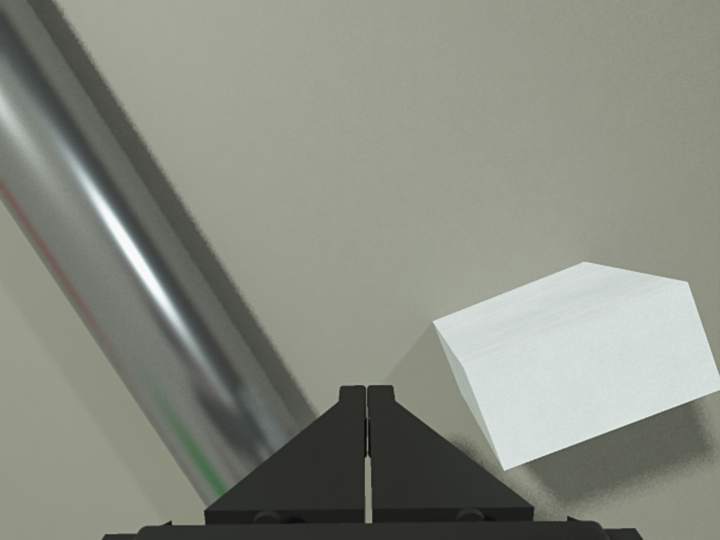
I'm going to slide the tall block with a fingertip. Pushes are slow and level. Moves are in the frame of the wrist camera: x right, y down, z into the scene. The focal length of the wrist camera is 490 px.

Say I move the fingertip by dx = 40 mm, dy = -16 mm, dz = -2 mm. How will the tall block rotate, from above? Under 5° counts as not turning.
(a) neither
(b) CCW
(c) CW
c

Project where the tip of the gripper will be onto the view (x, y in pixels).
(502, 351)

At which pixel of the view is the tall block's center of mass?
(551, 348)

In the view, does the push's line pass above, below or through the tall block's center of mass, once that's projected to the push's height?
Above it

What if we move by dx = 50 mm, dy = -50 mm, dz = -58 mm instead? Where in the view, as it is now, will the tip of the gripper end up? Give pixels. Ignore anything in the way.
(649, 214)

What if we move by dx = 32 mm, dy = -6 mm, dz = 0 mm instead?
(473, 382)

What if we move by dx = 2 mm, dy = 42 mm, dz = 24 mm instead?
(370, 506)

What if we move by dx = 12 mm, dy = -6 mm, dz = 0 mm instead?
(406, 383)
